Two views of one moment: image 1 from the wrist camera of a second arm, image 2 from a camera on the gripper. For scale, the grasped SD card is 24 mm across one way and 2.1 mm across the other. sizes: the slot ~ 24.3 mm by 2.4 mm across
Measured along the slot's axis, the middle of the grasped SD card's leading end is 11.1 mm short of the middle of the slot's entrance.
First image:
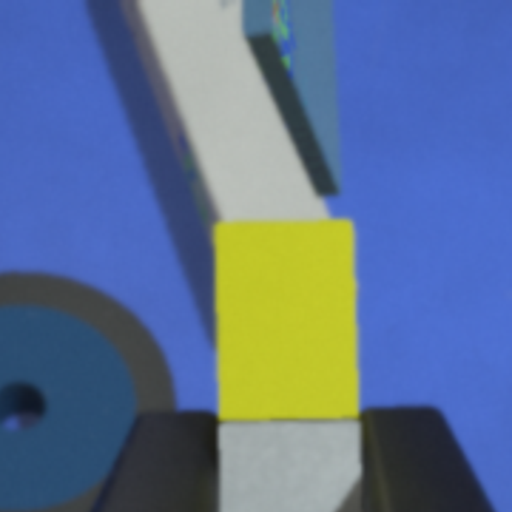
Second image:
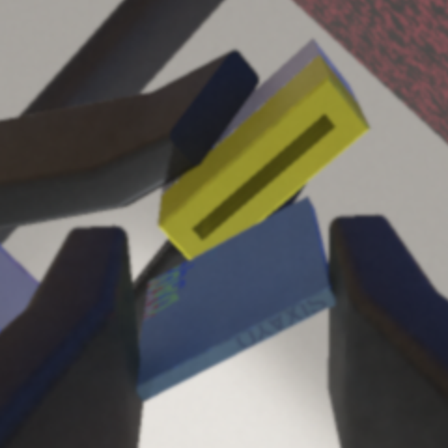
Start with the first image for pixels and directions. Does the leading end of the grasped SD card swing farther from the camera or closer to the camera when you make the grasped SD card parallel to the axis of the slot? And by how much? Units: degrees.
0°
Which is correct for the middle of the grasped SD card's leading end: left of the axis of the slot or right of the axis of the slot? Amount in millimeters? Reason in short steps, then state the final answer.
Leading end at x=297, y=124, slot at x=286, y=308
Gap along the axis ≈ 11.1 mm
Pushed straight in, it lands at x=301, y=270
Its miss has a component of 15.9 px right
Scale that way ≈ 13.52 px/mm
Offset = 15.9 / 13.52 = 1.2 mm
Answer: right, 1.2 mm
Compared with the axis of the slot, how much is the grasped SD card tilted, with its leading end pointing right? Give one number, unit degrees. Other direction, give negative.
+1
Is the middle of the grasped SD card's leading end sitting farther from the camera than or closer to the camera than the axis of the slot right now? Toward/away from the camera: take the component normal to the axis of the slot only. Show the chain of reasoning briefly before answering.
The first image: leading end at x=297, y=124, slot at x=286, y=308
The second image: leading end at x=230, y=245, slot at x=261, y=179
Let g be the gap along the axis, d the offset away from the first image's camera, and s the offset to the right in the first image
s ≈ 1.2 mm
In the first image it looks 12.9 mm out along the axis: 0.93 g - 0.38 d = 12.9
In the second image it looks -5.3 mm across the axis (right is positive): 0.84 d + 0.54 s = -5.3
Solving: g = 11.0 mm, d = -7.1 mm
Answer: closer
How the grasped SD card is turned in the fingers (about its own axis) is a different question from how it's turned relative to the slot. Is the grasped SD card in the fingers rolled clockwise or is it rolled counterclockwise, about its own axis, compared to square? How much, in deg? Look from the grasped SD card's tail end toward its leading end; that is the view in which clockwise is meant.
counterclockwise, 27°
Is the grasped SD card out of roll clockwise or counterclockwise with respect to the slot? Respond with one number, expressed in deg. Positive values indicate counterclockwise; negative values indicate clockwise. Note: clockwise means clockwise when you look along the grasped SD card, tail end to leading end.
-12
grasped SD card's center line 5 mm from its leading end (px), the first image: x=294, y=59
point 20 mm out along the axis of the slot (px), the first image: x=280, y=60
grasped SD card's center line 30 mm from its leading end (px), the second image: x=233, y=339
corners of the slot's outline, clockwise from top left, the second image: x=191, y=229, x=324, y=113, x=336, y=126, x=202, y=241
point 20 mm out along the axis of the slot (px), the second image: x=268, y=228
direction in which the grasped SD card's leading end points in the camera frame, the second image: [-0.03, -0.53, 0.85]
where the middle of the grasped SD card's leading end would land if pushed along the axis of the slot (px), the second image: x=229, y=217
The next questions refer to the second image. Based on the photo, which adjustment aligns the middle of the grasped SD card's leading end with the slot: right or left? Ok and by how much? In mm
right, 5.0 mm
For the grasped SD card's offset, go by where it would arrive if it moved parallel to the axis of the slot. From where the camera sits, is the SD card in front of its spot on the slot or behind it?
behind
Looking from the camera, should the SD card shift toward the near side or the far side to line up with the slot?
Near side
